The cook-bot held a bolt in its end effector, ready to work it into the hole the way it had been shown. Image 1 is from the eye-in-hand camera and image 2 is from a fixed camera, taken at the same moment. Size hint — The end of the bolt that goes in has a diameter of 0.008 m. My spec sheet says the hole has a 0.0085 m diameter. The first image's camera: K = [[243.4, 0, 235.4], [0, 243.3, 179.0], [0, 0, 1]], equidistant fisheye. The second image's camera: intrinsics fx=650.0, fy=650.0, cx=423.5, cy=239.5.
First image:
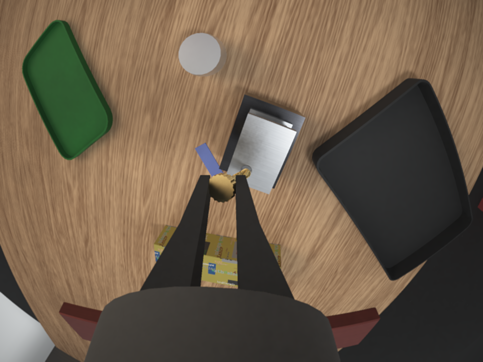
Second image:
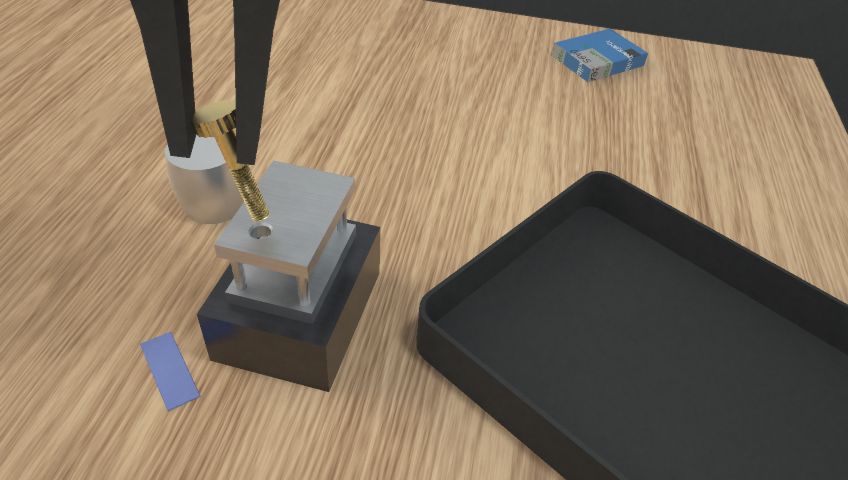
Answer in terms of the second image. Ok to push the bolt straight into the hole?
Not yet. Swing the bolt's tail end 13 deg to the right and 12 deg toward the viewer, pivoting on its tip. Shift the bolt 1.1 mm to the left and 0.6 mm toward the viewer. Then push it straight in.
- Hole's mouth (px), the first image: x=246, y=170
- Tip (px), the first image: x=246, y=173
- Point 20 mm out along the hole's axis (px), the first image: x=244, y=180
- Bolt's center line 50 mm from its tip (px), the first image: x=220, y=188
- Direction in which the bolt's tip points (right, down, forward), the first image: [0.38, -0.23, 0.90]
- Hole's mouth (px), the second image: x=260, y=230
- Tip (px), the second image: x=261, y=216
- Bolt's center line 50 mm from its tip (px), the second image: x=213, y=111
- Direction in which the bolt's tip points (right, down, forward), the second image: [0.22, 0.78, 0.58]
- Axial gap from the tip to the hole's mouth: 7.5 mm
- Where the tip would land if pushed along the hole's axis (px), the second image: x=263, y=229
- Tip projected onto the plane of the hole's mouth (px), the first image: x=247, y=169
